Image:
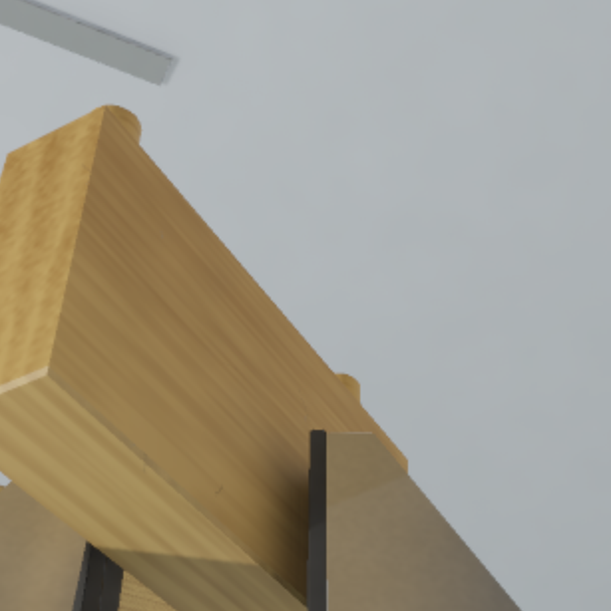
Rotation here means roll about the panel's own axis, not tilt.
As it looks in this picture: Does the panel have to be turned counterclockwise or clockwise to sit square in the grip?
clockwise
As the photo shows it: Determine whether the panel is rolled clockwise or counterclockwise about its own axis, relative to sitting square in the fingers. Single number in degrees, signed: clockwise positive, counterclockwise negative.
-30
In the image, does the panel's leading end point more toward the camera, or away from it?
away
